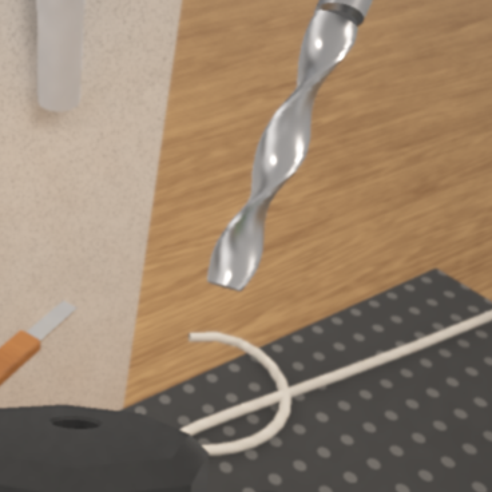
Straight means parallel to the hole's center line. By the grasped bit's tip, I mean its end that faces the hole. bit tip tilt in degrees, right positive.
-20
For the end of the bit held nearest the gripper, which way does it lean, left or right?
right
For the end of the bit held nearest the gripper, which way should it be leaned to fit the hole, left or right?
left
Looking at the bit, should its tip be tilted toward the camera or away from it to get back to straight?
away
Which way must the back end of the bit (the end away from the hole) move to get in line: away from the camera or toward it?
Toward it
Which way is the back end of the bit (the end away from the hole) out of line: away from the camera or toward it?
Away from the camera
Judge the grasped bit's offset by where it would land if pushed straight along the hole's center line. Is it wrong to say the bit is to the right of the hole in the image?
No
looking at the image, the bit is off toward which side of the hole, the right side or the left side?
the right side
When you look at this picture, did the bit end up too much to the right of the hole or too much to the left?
right
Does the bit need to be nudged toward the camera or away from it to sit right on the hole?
Away from it
